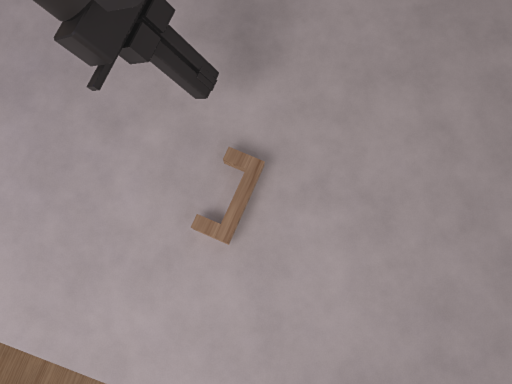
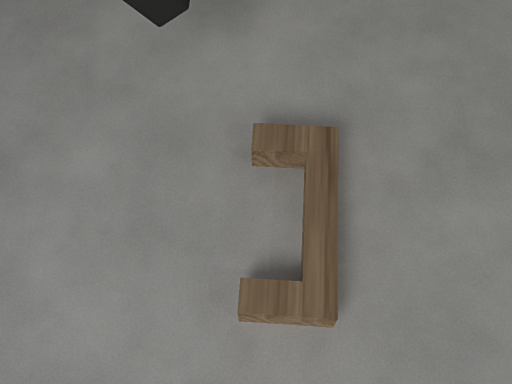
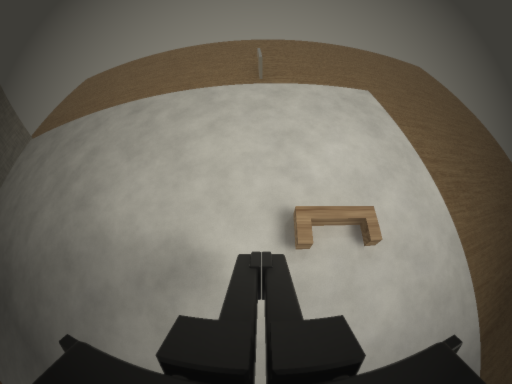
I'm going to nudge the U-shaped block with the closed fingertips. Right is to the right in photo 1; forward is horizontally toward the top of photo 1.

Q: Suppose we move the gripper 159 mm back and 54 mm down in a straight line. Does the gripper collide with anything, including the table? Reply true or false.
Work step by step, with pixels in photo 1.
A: Path of the gripper's tip: [207, 86] to [209, 258]
Height above the table: 64 mm to 10 mm
After 126 mm, a finger hits the U-shaped block at [201, 215].
Answer: true
